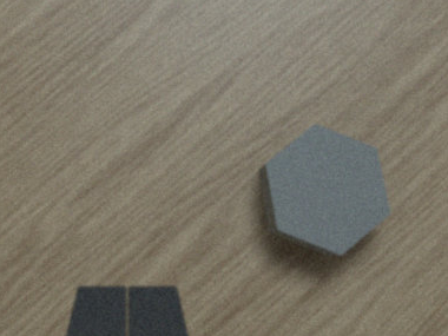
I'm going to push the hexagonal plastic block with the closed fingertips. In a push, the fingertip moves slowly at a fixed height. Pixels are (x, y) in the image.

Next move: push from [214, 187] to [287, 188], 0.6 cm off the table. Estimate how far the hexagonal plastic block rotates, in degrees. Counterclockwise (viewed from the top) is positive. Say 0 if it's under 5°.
0
